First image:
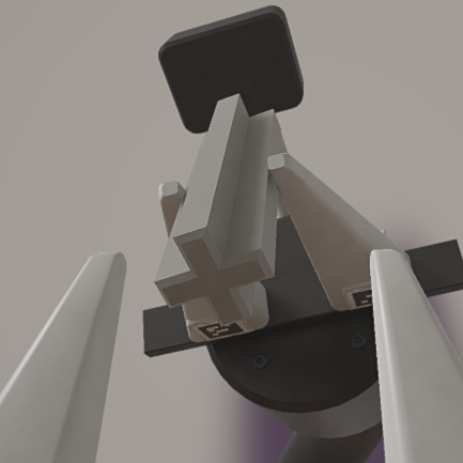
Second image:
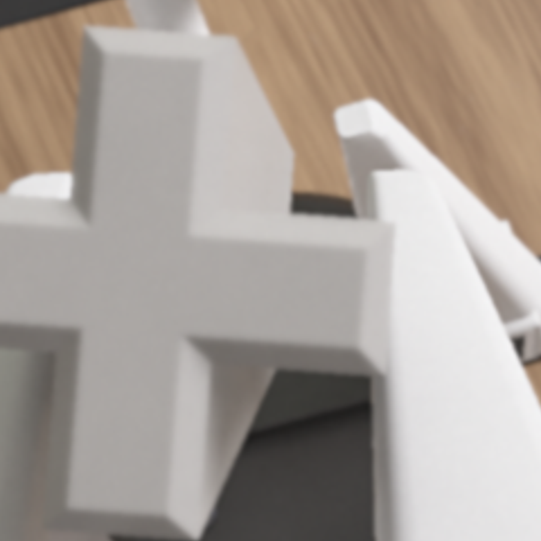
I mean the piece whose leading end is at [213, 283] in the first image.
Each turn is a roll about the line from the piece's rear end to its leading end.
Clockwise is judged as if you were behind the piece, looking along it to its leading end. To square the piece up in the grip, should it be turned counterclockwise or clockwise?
counterclockwise
